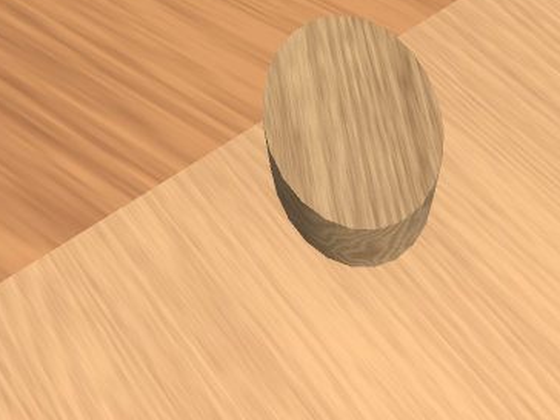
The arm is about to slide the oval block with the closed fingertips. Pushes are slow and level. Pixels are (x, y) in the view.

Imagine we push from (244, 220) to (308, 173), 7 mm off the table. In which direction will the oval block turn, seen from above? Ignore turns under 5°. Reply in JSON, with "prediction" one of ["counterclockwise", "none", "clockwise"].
{"prediction": "none"}
